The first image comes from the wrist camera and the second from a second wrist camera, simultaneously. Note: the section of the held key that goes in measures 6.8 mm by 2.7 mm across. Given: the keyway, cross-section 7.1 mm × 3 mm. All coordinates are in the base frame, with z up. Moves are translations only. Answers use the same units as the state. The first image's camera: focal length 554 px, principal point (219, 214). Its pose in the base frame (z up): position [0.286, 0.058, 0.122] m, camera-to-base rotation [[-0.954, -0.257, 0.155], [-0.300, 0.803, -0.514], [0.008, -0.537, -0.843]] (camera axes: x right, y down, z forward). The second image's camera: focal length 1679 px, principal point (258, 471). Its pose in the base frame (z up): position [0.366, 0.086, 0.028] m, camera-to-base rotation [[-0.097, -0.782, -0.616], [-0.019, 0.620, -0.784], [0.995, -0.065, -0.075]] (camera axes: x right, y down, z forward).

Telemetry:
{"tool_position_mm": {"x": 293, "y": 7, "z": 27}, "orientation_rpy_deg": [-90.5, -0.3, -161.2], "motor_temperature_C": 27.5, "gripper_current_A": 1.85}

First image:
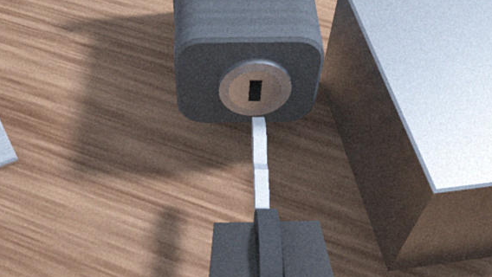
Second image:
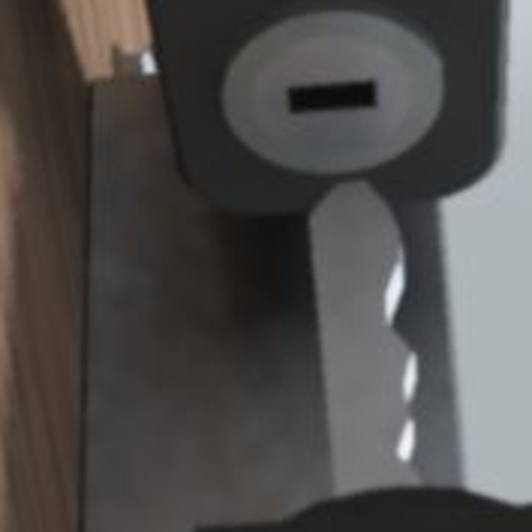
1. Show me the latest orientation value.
[-90.5, -0.3, -161.2]

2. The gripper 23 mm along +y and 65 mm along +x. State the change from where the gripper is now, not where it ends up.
{"x": 65, "y": 23, "z": 0}
